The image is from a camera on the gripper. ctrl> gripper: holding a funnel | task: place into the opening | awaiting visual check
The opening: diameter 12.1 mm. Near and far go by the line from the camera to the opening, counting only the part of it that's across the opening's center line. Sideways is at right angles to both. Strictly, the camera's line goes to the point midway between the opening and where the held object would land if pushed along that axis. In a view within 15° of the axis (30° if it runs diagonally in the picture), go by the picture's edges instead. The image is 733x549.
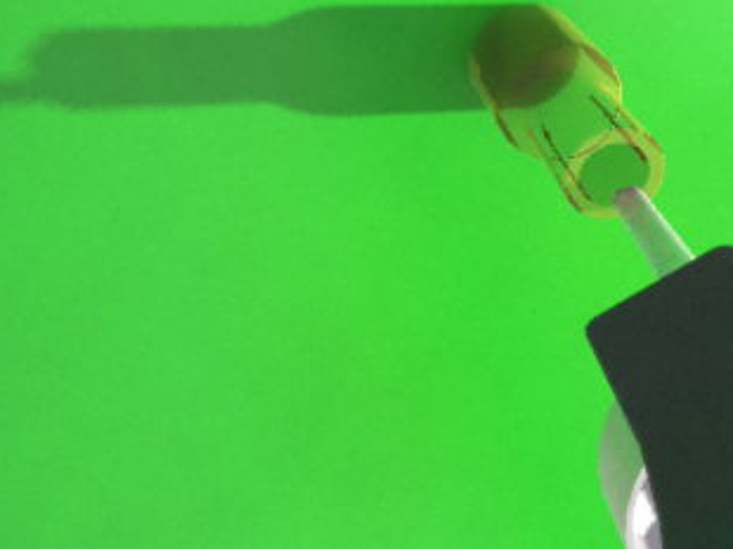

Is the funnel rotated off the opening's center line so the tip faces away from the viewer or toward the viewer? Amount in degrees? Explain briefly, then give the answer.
Tip at (628, 199)
10 mm back along its center line: (648, 228)
If it were straight, that would be at (650, 228)
The difference has a component of 1.4 px toward the viewer
At about 5.15 px/mm, that's 1.4 / 5.15 = 0.3 mm
Its back end leans asin(0.3 / 10) = 2° that way, so its tip points away from the viewer
Answer: away, 2°

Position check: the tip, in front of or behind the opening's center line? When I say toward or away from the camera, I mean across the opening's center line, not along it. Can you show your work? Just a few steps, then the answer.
Tip at (628, 199), opening at (614, 175)
Gap along the axis ≈ 1.0 mm
Pushed straight in, it lands at (626, 196)
Its miss has a component of 24.2 px away from the viewer
Scale that way ≈ 4.97 px/mm
Offset = 24.2 / 4.97 = 4.9 mm
Answer: behind

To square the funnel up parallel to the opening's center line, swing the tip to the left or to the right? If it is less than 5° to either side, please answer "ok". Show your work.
Tip at (628, 199)
10 mm back along its center line: (648, 228)
If it were straight, that would be at (650, 228)
The difference has a component of 1.7 px to the left
At about 6.45 px/mm, that's 1.7 / 6.45 = 0.3 mm
Its back end leans asin(0.3 / 10) = 2° that way, so its tip points to the right
Answer: ok

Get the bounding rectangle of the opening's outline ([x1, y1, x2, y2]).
[578, 143, 649, 206]

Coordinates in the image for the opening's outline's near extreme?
(595, 150)

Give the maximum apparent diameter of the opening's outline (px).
74 px

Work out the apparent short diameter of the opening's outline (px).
60 px

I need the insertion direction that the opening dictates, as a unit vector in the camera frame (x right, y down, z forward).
[-0.01, -0.43, 0.90]
